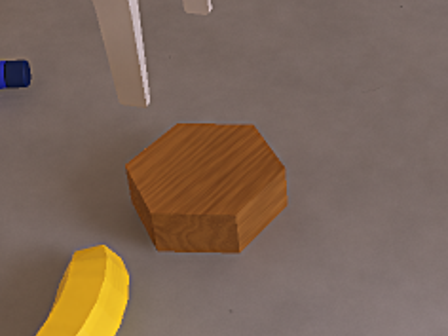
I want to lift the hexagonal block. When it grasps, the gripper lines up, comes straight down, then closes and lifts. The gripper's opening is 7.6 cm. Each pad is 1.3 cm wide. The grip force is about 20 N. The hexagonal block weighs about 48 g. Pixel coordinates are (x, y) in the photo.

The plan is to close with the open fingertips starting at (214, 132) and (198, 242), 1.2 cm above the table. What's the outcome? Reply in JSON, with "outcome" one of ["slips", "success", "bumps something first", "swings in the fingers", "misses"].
{"outcome": "success"}
